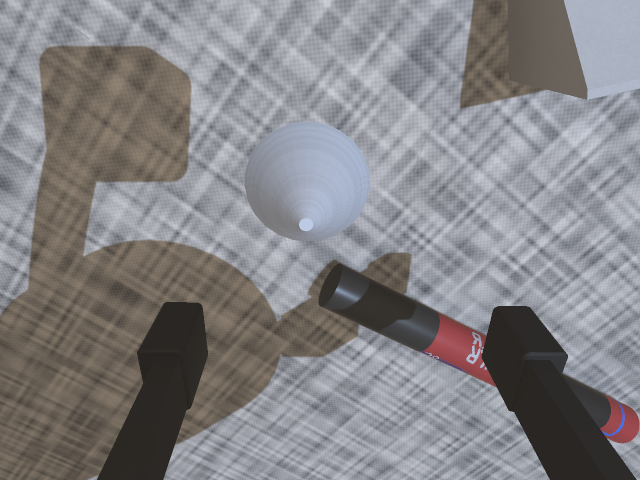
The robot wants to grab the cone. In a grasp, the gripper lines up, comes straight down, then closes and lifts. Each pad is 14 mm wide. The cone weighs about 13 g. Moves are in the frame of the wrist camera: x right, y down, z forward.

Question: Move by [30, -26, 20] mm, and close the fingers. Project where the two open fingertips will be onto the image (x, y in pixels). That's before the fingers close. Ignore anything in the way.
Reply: [329, 226] and [563, 230]

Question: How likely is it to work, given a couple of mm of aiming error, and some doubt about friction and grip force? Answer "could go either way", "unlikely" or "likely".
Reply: unlikely

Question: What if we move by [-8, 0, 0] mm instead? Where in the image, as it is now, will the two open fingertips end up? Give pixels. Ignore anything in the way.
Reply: [173, 330] and [454, 332]

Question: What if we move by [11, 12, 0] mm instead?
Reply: [252, 381] and [532, 383]
